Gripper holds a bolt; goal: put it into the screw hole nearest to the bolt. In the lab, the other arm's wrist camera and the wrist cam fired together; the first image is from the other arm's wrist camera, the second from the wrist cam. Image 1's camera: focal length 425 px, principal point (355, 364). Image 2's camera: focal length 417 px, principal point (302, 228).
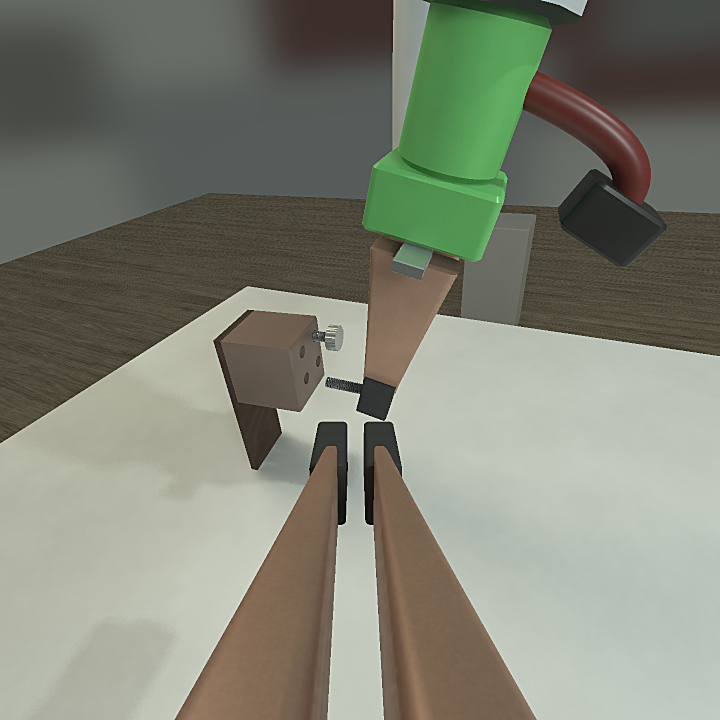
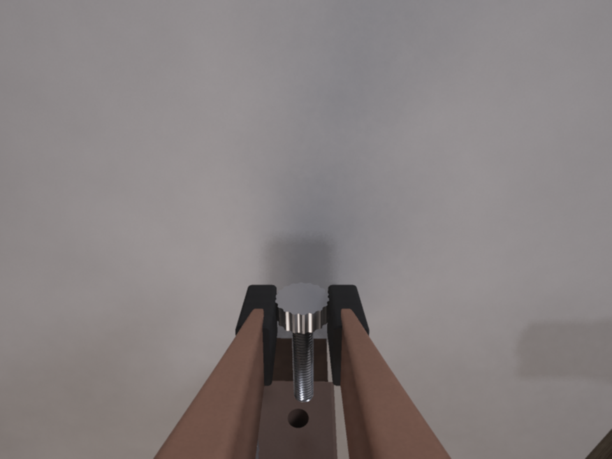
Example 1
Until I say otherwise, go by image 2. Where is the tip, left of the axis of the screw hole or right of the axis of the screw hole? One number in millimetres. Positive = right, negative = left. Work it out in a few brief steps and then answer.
Tip at (303, 394), screw hole at (298, 418)
Gap along the axis ≈ 17.1 mm
Pushed straight in, it lands at (303, 420)
Its miss has a component of 5.5 px right
Scale that way ≈ 2.35 px/mm
Offset = 5.5 / 2.35 = 2.3 mm
=> 2.3
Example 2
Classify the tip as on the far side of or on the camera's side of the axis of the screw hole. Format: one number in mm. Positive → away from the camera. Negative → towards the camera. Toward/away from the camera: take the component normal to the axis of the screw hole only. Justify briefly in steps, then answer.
Image 2: tip at (303, 394), screw hole at (298, 418)
Image 1: tip at (326, 381), screw hole at (306, 378)
Let g be the gap along the axis, d the offset away from image 2's camera, and s the offset to the right in image 2
s ≈ 2.3 mm
In image 2 it looks 8.5 mm out along the axis: 0.55 g + 0.83 d - 0.01 s = 8.5
In image 1 it looks 14.7 mm out along the axis: 0.92 g + 0.26 d - 0.3 s = 14.7
Solving: g = 17.0 mm, d = -1.0 mm
=> -1.0
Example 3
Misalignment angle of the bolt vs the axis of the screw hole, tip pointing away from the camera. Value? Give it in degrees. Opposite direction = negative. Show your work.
Tip at (303, 394)
30 mm back along its center line: (302, 336)
If it were straight, that would be at (303, 342)
The difference has a component of 5.7 px away from the camera
At about 2.05 px/mm, that's 5.7 / 2.05 = 2.8 mm
Its tail end leans asin(2.8 / 30) = 5° that way, so its tip points towards the camera
=> -5
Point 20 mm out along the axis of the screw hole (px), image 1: (331, 381)
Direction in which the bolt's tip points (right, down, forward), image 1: [-0.95, -0.19, 0.23]
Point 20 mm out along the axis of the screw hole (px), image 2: (297, 387)
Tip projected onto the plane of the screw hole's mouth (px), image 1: (305, 378)
